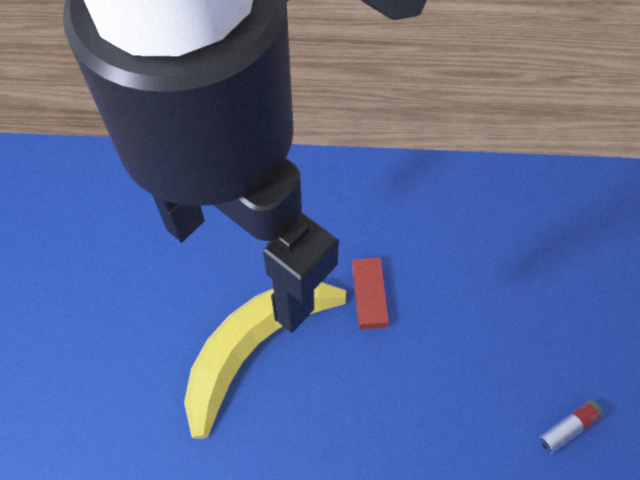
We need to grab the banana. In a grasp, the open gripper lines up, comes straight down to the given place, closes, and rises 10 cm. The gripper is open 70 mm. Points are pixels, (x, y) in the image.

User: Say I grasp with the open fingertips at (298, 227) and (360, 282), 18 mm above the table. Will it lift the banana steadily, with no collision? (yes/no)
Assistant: no
